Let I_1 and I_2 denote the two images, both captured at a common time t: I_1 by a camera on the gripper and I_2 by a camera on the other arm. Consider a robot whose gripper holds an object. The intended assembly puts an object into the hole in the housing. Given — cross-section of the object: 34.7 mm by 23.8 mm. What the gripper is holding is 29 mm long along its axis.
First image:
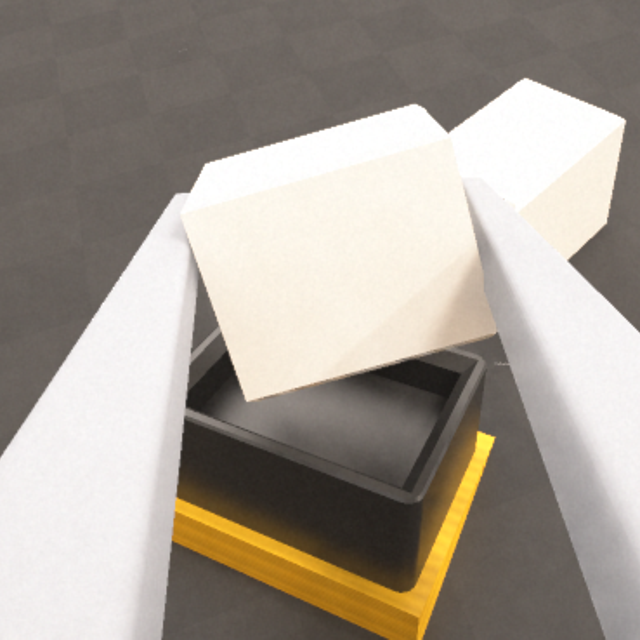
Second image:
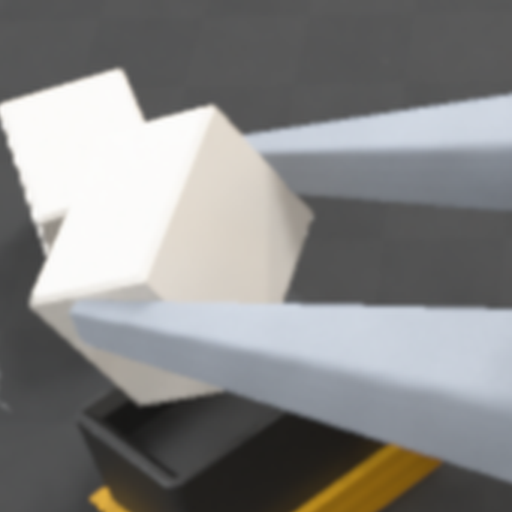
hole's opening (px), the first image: (323, 378)
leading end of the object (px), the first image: (366, 335)
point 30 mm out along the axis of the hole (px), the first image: (323, 207)
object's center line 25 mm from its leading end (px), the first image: (319, 176)
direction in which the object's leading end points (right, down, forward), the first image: [0.27, 0.92, 0.29]
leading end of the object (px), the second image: (230, 311)
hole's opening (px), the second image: (226, 376)
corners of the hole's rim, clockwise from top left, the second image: (96, 409), (270, 294), (357, 343), (177, 467)
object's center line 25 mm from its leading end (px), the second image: (135, 217)
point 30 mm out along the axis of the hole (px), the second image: (167, 227)
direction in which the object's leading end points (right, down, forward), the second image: [0.51, 0.58, 0.64]
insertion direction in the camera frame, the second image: [0.23, 0.78, 0.58]
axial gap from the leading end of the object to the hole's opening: 8.7 mm
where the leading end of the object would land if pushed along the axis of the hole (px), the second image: (246, 352)
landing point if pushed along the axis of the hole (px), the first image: (364, 380)
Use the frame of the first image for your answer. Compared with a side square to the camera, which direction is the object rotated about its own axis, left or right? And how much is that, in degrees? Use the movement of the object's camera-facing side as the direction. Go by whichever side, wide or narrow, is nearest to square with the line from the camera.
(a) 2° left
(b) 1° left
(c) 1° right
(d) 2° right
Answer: a
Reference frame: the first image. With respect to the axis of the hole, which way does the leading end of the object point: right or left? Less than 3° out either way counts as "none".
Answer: right
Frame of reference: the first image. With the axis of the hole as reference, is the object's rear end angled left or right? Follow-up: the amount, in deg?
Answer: left, 16°
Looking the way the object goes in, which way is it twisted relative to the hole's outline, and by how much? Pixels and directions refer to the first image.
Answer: Counterclockwise, 30°
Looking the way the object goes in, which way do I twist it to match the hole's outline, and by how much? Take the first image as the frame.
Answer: Clockwise, 30°
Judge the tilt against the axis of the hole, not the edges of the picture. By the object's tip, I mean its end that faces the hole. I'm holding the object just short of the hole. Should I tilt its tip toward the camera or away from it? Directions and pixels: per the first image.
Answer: Away from the camera.
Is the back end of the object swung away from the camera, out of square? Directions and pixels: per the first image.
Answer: Yes
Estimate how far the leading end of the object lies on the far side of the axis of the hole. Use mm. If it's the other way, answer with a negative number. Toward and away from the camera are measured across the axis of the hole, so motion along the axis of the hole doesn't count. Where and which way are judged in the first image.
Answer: -0.3
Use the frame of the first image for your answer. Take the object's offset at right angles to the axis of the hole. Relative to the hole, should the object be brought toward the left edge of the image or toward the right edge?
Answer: It should be brought toward the left edge.
